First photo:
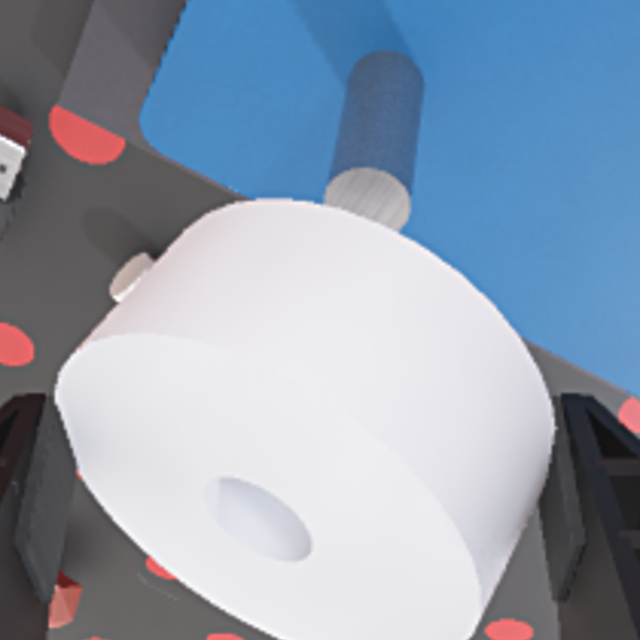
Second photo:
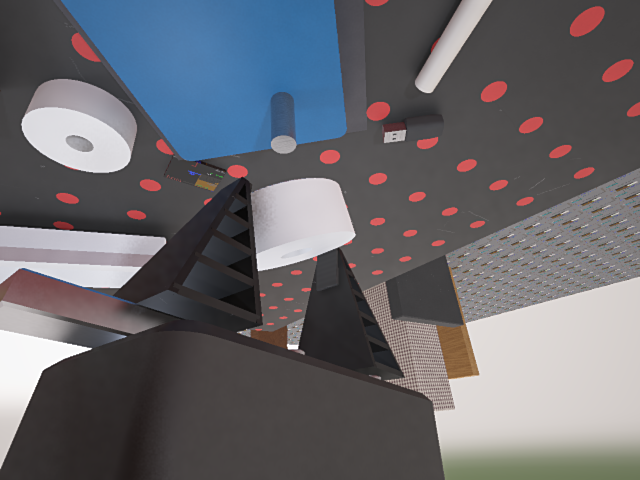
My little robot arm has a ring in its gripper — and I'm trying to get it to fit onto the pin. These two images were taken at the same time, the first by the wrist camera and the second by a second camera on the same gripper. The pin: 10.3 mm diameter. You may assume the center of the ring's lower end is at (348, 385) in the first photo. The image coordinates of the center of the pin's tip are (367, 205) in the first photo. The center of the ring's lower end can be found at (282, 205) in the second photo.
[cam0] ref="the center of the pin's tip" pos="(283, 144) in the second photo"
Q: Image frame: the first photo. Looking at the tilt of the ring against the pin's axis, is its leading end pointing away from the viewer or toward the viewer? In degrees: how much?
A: toward, 3 degrees
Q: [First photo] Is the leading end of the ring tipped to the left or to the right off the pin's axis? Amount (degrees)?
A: right, 20 degrees
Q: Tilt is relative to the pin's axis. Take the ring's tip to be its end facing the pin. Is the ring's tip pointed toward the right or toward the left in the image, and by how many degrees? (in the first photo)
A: Toward the right, 20°
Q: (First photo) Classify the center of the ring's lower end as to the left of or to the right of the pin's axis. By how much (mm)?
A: right, 1.0 mm
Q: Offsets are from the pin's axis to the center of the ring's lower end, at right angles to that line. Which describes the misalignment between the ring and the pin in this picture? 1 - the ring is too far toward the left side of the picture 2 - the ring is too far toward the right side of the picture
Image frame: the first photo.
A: 2
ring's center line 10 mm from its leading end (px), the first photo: (301, 455)
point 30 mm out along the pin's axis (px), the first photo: (337, 392)
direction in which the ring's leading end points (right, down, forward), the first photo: [0.46, -0.72, 0.52]
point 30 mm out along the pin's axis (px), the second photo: (285, 207)
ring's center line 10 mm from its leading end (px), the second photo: (289, 230)
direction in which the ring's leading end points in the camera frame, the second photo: [-0.29, -0.94, 0.18]
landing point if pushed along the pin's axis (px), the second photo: (280, 144)
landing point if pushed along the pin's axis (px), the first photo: (376, 202)
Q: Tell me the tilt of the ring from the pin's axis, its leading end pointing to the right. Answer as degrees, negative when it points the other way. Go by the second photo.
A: -14
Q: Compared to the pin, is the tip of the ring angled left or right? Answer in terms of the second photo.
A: Left.
